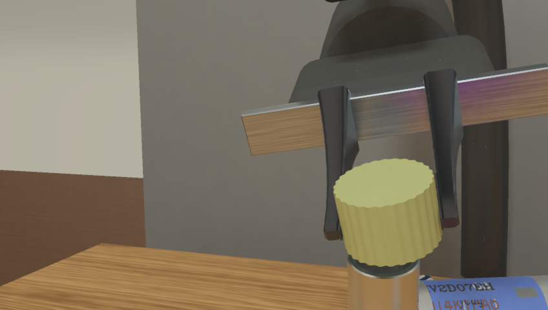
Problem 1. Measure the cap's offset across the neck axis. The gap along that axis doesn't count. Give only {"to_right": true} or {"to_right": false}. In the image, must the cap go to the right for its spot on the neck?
{"to_right": false}
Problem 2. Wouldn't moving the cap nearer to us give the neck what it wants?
No
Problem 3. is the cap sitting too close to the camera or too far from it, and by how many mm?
too close to the camera, 13 mm
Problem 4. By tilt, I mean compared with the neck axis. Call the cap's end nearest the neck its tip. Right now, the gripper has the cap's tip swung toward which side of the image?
Right
